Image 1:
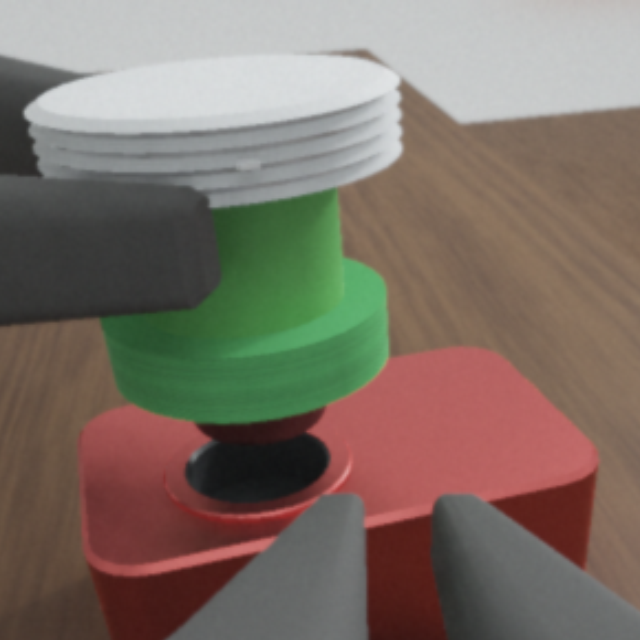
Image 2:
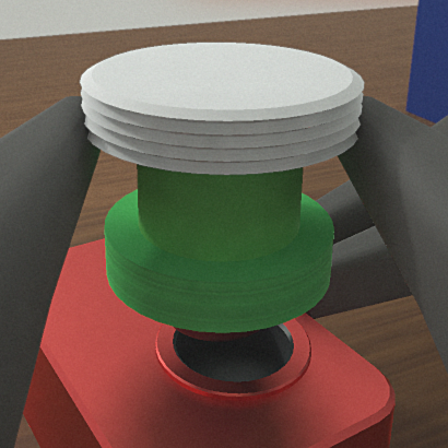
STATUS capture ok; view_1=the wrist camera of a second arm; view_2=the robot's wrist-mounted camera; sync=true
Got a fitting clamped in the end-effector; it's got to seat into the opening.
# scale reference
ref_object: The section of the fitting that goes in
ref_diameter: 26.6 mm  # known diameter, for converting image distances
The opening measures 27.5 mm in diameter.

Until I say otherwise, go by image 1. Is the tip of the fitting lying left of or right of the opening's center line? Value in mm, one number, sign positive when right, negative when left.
2

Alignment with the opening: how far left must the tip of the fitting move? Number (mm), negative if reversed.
2

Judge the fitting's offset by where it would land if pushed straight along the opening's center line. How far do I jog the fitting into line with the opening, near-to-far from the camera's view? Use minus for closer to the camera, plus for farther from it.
-3 mm

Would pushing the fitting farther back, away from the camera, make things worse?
Yes

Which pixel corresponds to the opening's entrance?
[257, 462]

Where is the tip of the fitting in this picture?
[260, 412]

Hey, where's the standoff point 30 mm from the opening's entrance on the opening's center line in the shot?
[236, 317]

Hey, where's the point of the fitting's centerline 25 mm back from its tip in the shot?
[242, 287]

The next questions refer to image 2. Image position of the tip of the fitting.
[216, 308]

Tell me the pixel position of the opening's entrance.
[232, 340]

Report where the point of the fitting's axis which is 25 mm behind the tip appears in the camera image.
[218, 212]

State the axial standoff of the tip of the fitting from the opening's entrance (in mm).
9

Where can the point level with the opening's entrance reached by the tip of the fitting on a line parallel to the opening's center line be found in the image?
[216, 339]

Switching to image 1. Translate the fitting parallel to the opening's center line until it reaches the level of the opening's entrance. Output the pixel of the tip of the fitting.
[266, 452]
